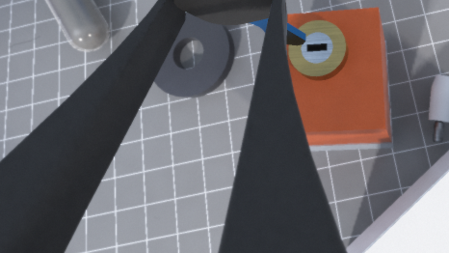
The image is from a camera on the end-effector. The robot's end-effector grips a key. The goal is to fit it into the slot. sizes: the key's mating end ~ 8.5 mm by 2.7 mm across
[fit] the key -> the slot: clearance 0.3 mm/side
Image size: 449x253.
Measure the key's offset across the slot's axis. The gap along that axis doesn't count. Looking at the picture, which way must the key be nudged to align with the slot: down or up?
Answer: Up
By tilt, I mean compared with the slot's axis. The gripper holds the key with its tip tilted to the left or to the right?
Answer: The tip is tilted to the right.
